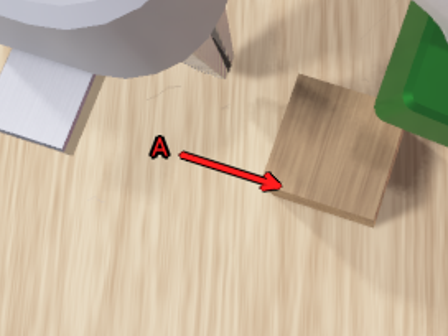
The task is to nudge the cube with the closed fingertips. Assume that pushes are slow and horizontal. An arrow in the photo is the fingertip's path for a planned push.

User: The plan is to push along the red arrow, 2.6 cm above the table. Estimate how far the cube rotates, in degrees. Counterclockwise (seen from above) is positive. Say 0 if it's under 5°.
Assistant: 13
